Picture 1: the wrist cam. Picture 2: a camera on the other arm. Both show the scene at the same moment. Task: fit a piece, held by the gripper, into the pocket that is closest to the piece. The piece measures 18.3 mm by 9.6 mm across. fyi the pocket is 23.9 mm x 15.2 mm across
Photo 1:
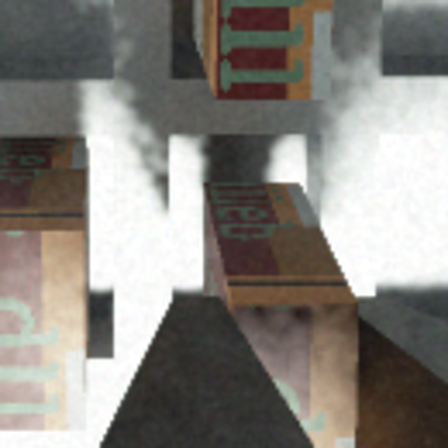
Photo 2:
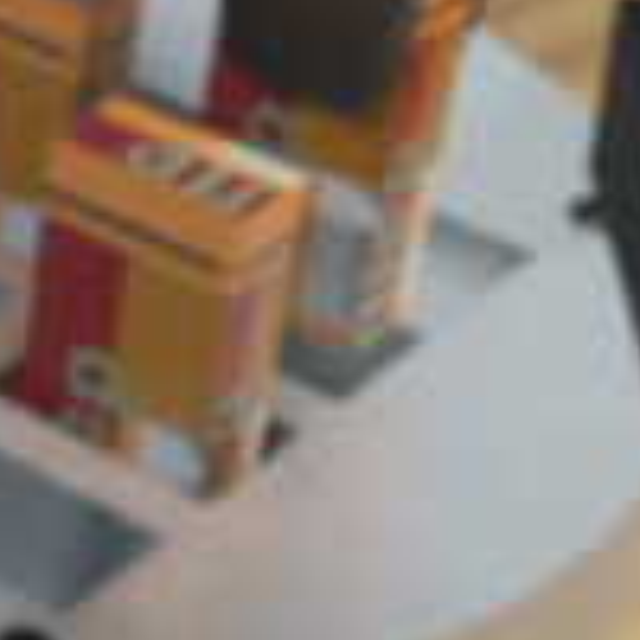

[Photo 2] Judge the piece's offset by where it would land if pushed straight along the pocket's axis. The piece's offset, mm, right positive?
1.3 mm
